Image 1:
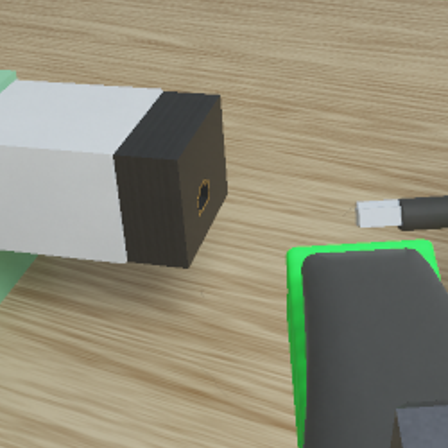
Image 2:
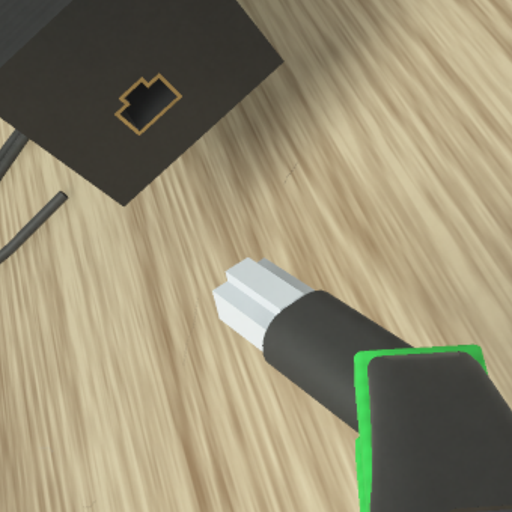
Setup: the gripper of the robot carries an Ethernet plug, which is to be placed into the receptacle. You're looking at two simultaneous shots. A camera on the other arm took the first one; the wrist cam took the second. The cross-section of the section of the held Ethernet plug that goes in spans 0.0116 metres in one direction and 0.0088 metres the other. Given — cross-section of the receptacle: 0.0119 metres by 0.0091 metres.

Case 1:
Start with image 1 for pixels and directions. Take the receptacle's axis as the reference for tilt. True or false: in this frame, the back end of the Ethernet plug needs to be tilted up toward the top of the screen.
False

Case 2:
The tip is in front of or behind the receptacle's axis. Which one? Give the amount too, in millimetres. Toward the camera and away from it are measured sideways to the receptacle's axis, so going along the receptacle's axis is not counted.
4.6 mm in front

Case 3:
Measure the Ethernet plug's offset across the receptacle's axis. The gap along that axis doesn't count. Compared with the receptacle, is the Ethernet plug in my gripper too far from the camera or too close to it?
It's too close to the camera.

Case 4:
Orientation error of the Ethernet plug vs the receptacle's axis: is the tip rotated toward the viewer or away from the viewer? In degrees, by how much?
14° toward

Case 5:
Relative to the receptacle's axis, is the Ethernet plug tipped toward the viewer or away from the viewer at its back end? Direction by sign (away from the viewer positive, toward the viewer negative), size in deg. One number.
+14

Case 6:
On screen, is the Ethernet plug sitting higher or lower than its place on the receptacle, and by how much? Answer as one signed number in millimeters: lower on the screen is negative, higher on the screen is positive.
-2.1 mm

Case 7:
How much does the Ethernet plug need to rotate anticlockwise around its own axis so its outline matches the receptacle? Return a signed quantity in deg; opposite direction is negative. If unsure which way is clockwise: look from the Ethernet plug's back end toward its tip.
+30
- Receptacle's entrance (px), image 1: (203, 197)
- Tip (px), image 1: (357, 217)
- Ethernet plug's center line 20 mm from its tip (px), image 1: (412, 214)
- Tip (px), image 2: (241, 287)
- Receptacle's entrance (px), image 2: (148, 105)
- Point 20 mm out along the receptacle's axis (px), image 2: (181, 152)
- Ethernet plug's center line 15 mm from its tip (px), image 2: (296, 326)
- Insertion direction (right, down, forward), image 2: [-0.50, -0.61, 0.61]
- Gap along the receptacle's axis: 59.6 mm
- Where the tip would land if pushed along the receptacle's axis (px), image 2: (130, 117)
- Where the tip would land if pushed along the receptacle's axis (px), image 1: (199, 202)
